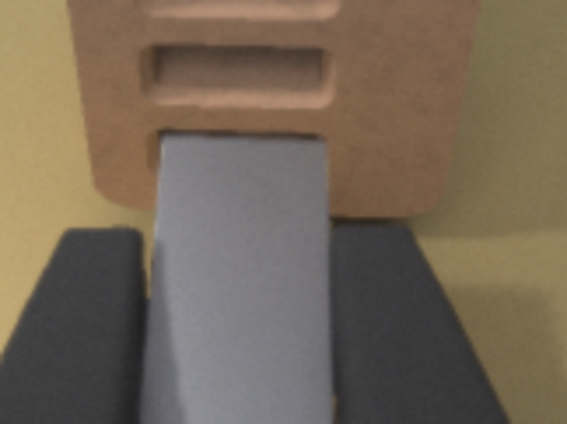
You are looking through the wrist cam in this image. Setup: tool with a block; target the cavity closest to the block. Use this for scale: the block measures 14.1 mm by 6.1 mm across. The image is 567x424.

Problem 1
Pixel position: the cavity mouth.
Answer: [236, 77]
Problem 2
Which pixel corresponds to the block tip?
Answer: [245, 151]
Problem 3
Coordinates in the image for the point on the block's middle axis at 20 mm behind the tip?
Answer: [236, 414]
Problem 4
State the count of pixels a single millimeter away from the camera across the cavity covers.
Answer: 6.2
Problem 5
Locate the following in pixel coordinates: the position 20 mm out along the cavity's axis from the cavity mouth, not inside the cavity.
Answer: [230, 312]
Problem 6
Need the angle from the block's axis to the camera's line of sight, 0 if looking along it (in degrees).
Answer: 61°
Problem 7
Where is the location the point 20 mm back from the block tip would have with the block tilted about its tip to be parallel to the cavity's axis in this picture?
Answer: [239, 415]
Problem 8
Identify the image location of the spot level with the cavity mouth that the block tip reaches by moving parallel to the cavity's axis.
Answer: [246, 77]
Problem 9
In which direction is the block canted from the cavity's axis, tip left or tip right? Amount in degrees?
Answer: Right, 1°
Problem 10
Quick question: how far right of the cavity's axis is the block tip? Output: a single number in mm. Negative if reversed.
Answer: 0.9
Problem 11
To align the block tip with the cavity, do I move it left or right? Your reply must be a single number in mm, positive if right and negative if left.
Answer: -0.9
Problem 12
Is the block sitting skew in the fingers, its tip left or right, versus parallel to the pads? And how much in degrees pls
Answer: Right, 3°
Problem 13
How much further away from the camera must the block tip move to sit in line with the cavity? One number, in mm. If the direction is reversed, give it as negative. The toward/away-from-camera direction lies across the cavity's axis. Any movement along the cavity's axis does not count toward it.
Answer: 0.0
